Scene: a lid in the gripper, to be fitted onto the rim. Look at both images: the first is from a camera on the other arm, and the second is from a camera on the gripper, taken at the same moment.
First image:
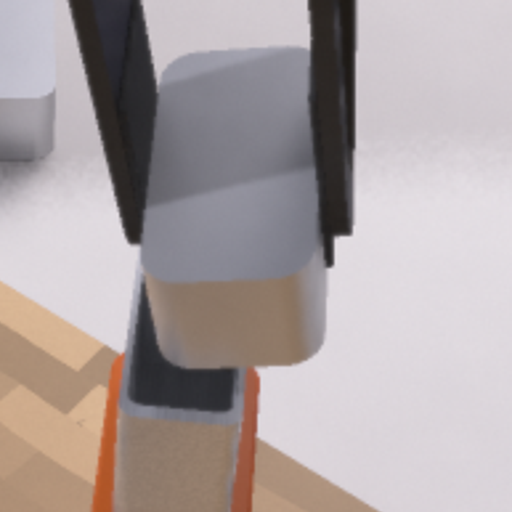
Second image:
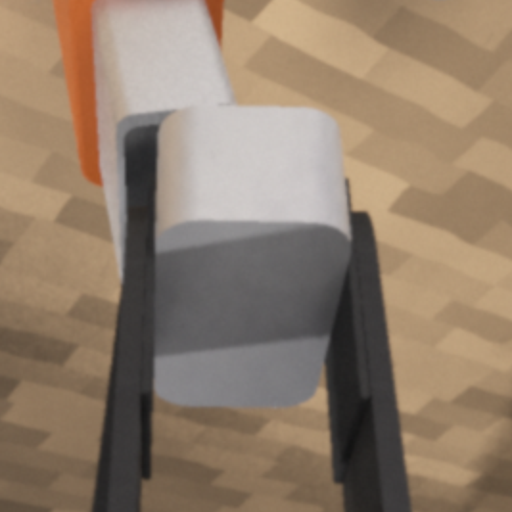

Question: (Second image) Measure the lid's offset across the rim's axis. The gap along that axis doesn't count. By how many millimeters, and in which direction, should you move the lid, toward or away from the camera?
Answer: 4.6 mm away from the camera
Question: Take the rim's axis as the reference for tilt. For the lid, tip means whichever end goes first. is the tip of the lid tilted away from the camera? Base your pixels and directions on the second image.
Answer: no
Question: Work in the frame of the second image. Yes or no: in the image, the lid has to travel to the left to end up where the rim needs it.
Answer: Yes
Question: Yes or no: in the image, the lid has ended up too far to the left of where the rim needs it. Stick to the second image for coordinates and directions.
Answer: No
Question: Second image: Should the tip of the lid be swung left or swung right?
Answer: It should be swung left.
